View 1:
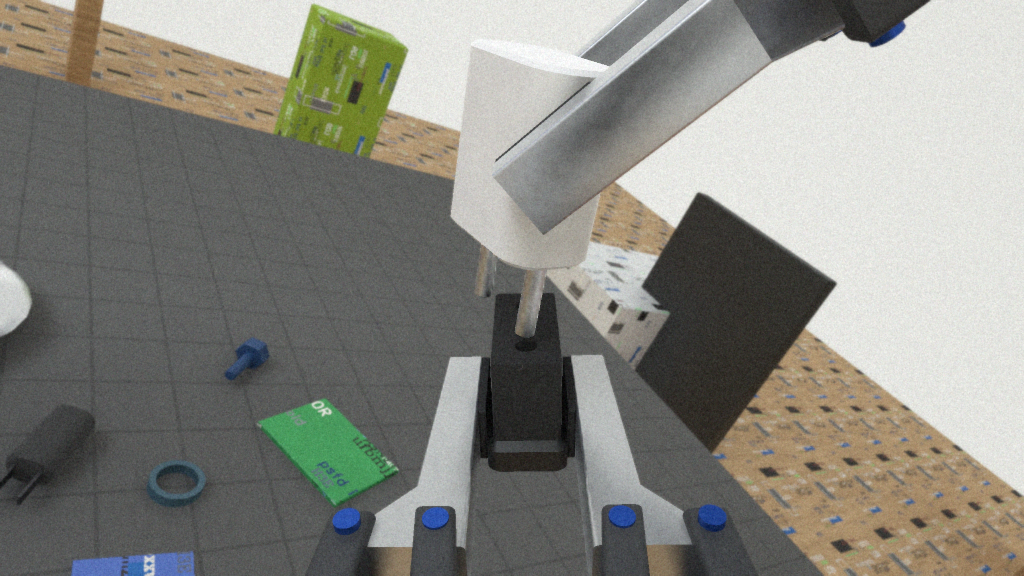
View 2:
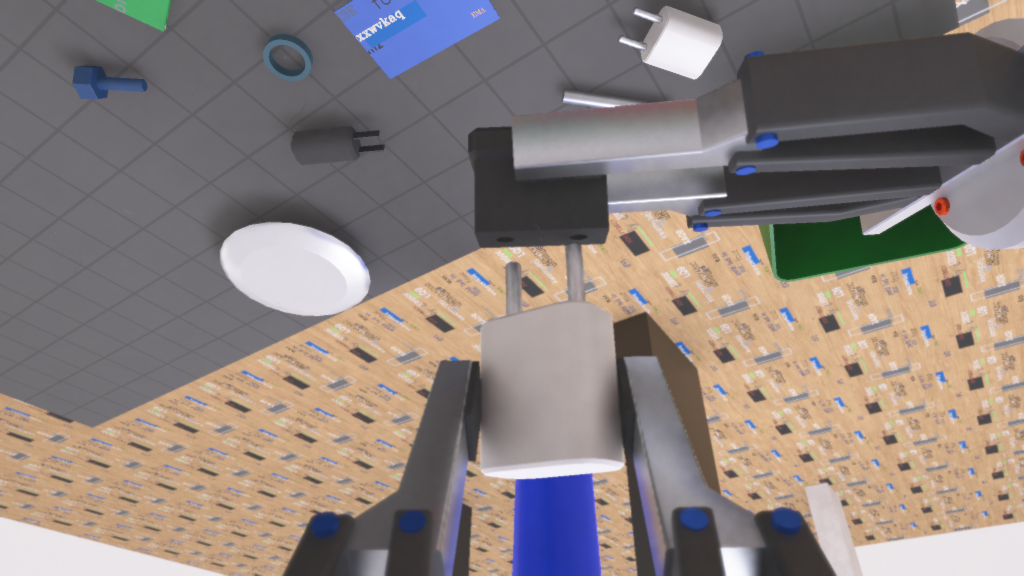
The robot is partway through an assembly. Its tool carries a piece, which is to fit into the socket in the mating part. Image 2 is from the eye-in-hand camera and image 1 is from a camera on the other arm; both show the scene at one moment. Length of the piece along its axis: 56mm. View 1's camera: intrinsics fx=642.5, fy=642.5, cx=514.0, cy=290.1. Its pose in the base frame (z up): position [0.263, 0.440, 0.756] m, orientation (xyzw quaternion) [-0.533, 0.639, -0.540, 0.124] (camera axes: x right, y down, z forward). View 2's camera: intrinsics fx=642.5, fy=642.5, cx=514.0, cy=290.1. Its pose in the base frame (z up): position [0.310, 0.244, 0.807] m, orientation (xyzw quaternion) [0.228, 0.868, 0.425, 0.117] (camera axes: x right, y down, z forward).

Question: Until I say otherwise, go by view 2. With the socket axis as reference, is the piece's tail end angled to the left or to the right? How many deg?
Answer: 1 deg right
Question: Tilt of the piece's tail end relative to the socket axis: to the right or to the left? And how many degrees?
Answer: 1 deg right
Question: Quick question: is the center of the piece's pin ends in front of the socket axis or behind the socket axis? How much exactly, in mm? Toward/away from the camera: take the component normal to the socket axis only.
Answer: 5 mm behind
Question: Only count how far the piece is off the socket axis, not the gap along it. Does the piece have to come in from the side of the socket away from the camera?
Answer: Yes
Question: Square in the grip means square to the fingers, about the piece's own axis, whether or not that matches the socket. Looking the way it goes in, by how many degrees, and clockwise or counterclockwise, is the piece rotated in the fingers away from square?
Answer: It's rotated 32° counterclockwise away from square.
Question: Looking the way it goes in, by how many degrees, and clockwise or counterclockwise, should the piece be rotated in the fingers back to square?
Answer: It should be rotated 32° clockwise back to square.
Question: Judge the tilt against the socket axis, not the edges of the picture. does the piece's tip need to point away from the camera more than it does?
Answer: no
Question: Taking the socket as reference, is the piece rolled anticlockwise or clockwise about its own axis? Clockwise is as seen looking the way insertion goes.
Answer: Anticlockwise
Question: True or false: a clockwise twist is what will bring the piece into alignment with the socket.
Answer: True
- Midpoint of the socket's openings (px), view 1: (525, 325)
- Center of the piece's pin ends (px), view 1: (502, 313)
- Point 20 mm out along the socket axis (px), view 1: (524, 243)
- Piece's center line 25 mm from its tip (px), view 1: (520, 209)
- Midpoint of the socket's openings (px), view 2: (542, 238)
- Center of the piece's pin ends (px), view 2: (542, 255)
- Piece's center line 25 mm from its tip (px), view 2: (546, 344)
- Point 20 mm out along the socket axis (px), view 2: (544, 314)
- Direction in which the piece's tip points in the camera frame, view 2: [-0.02, -0.93, 0.38]
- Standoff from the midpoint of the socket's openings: 3 mm
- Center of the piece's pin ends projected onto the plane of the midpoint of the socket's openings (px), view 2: (542, 244)
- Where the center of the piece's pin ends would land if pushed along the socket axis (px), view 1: (502, 325)
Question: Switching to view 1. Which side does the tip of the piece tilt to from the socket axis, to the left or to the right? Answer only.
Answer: Left
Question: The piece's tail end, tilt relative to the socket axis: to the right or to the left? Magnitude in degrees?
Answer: 10 deg right
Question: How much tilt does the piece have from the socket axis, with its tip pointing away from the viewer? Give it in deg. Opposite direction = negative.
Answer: +1
